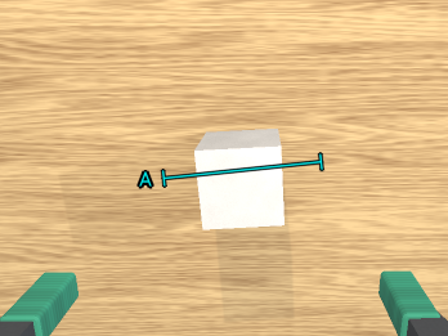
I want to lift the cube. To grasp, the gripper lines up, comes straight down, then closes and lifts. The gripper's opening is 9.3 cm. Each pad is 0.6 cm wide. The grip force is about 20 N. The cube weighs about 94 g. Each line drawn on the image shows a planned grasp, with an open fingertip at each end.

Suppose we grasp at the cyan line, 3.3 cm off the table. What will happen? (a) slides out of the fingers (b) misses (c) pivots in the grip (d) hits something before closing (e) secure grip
e
